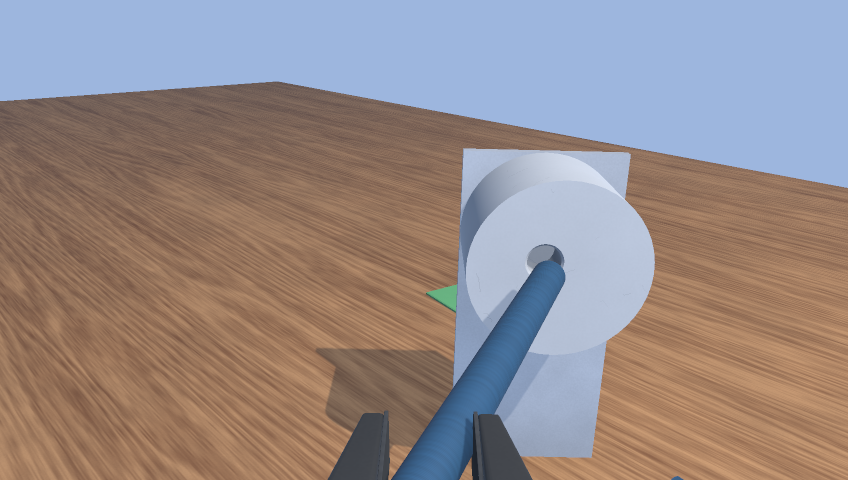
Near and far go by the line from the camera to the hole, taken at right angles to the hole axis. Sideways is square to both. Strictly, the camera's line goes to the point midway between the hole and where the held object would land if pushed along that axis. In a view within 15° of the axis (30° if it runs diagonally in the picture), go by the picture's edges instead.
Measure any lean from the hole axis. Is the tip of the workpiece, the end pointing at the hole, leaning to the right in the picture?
Yes
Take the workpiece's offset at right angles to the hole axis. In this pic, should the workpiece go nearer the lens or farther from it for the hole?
Nearer
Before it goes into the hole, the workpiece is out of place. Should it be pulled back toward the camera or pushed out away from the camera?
Pulled back
